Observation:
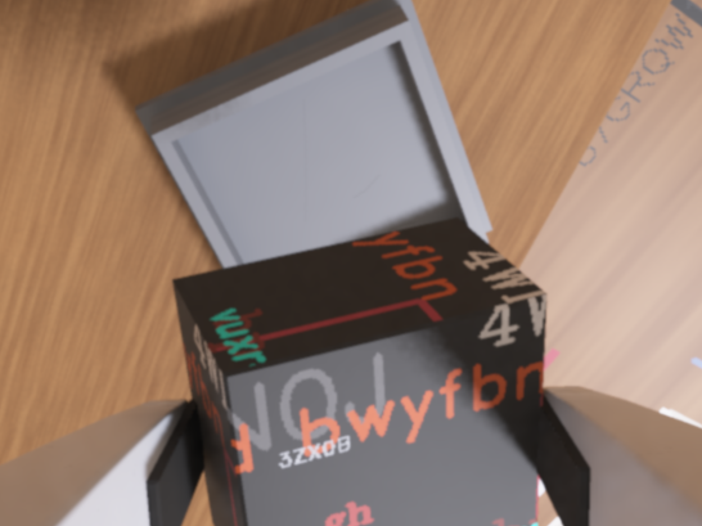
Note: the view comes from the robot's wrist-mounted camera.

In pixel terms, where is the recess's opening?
(330, 194)

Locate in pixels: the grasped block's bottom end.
(329, 373)

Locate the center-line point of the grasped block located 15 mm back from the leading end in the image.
(367, 428)

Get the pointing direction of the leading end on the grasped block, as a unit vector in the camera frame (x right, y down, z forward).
[-0.34, -0.49, 0.80]

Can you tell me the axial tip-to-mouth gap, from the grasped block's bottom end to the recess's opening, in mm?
49 mm

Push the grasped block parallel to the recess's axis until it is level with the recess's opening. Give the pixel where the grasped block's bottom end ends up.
(292, 211)

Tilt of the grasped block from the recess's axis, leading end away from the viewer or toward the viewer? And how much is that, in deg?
away, 3 degrees

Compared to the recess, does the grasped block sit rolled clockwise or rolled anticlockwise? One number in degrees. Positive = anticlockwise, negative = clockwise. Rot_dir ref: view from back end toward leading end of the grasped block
-19

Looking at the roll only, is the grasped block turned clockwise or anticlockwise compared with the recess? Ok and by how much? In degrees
clockwise, 19 degrees

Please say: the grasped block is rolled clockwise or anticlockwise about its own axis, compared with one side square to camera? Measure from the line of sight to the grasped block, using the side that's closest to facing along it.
clockwise

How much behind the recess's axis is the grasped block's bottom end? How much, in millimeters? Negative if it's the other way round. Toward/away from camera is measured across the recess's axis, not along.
1

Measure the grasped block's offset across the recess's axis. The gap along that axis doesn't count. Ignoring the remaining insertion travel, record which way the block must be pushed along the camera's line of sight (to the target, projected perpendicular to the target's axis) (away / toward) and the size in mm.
Toward, 1 mm

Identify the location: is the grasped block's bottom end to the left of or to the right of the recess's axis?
left

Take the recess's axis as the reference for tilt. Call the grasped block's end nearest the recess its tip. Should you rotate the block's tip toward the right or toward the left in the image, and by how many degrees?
Toward the right, 13°

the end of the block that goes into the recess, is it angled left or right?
left
